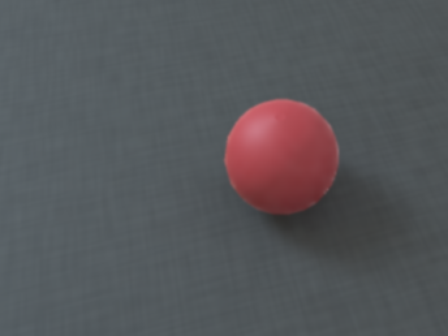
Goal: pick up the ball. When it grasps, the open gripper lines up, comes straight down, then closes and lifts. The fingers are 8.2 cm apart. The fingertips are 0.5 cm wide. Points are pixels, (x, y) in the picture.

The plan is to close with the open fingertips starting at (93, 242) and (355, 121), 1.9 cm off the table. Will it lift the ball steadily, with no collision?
Yes
